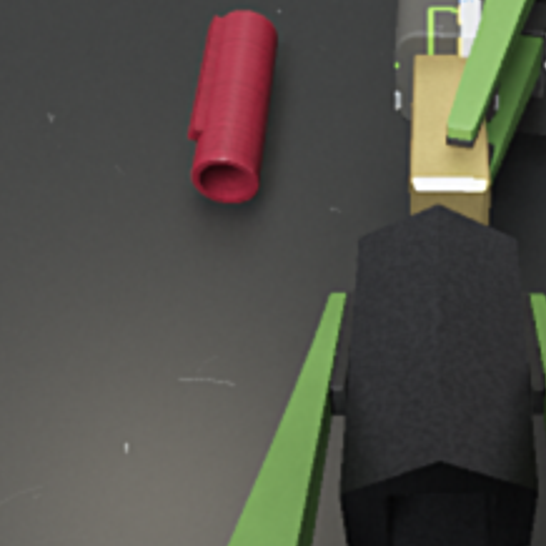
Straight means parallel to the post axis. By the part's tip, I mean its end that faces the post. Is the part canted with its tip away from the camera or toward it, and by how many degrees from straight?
Tip toward the camera, 2.5°
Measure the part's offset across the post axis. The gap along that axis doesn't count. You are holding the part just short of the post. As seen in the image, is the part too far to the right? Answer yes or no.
No
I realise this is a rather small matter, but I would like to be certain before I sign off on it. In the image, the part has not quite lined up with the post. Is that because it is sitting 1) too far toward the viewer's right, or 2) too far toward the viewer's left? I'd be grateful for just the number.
2
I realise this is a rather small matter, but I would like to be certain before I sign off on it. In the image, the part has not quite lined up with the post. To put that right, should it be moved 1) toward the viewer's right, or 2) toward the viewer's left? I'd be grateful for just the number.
1
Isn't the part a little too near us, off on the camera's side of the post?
No
